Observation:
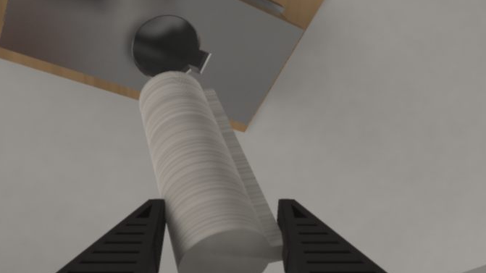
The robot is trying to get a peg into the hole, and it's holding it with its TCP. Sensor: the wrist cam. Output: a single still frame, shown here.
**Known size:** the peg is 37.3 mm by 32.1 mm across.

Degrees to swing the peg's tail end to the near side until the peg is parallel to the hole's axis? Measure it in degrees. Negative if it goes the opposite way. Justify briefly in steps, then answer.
If it were straight, the peg would be seen about 32° from end-on
It's seen about 32° from end-on
Its tail end leans 32 - 32 = 0°
Answer: 0
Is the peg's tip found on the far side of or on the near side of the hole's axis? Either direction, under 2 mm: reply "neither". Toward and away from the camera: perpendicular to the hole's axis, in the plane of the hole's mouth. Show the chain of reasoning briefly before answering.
Tip at (171, 100), hole at (167, 49)
Gap along the axis ≈ 31.4 mm
Pushed straight in, it lands at (161, 70)
Its miss has a component of 18.1 px to the far side
Scale that way ≈ 1.72 px/mm
Offset = 18.1 / 1.72 = 10.5 mm
Answer: Far side
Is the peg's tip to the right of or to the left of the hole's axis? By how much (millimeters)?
6.6 mm left
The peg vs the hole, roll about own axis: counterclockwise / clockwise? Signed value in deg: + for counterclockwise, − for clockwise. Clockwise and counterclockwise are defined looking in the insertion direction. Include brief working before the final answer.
Across its tip, its midline runs from (133, 105) to (208, 96)
Matched to the hole, that would run from (136, 89) to (204, 111)
So it's rolled about 27° counterclockwise
Answer: 27
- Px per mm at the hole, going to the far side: 1.8
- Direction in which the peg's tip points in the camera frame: [-0.25, -0.64, 0.73]
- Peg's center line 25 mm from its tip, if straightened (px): (181, 129)
